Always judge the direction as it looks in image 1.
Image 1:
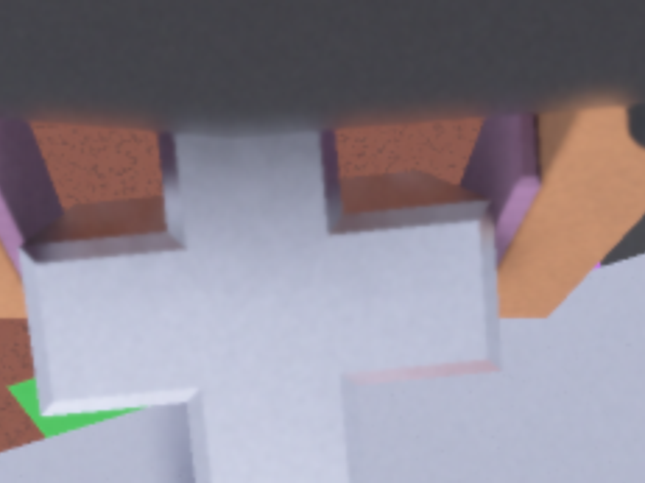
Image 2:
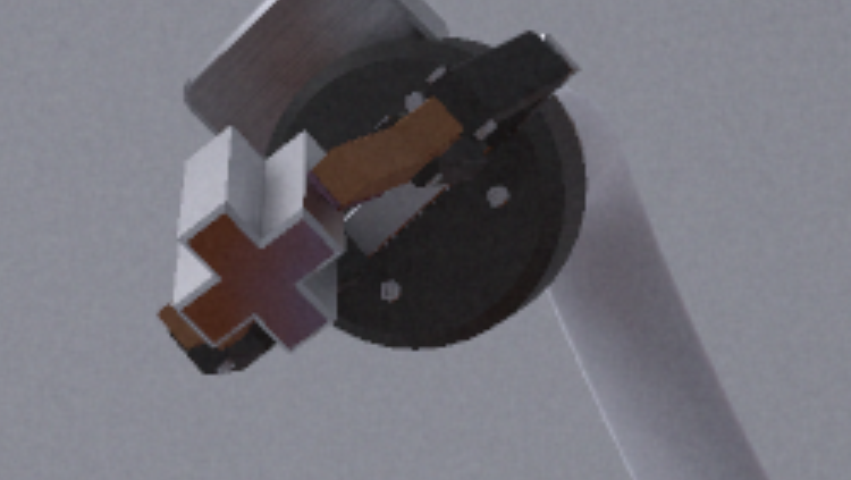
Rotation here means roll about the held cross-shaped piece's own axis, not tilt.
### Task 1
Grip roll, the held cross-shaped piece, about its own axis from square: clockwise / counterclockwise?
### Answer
Counterclockwise
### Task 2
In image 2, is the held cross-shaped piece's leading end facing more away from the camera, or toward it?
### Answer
Toward
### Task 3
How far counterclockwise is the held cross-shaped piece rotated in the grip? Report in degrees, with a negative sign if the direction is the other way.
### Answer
6
